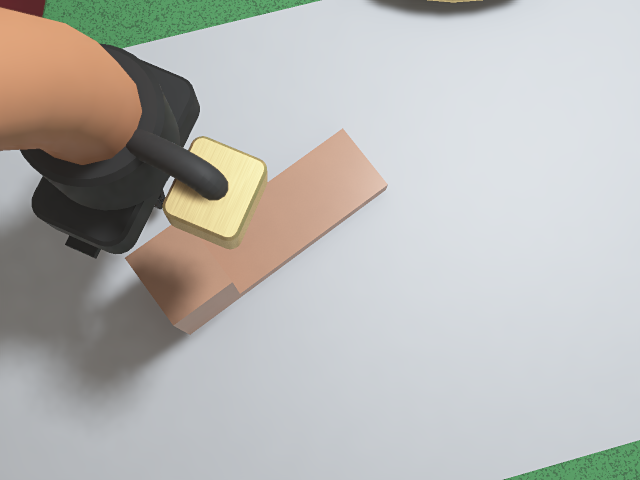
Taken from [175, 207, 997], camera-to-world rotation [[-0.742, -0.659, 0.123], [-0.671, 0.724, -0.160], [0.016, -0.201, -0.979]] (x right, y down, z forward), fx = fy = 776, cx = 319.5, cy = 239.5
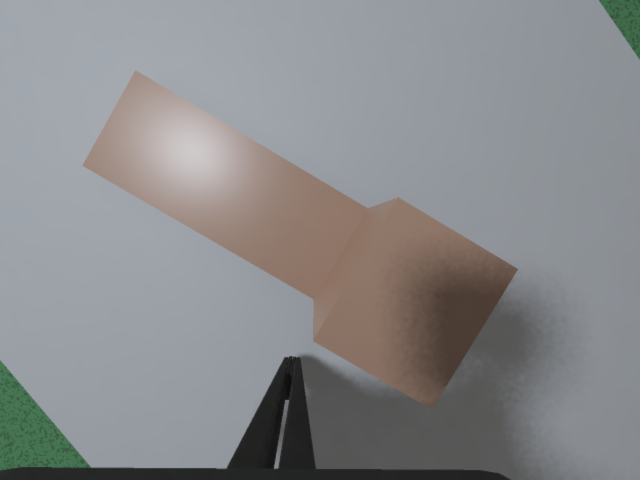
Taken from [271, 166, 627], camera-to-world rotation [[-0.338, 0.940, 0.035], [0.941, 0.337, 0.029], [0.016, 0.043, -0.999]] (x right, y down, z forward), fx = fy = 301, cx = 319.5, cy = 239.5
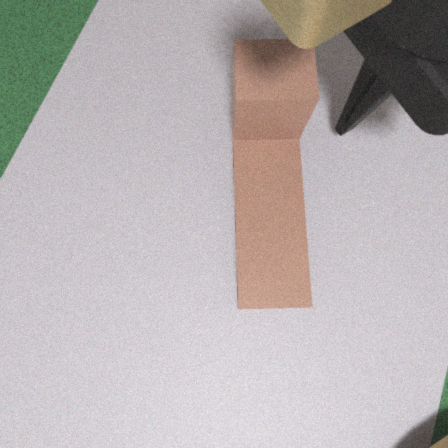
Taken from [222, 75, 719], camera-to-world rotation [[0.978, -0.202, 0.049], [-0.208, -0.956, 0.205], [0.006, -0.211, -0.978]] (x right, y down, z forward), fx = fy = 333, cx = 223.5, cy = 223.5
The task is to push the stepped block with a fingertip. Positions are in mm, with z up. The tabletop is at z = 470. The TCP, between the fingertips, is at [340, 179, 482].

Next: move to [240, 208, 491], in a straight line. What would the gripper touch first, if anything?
The stepped block

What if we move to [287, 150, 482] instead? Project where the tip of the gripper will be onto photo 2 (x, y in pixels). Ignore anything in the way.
[273, 247]

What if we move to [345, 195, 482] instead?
[319, 387]
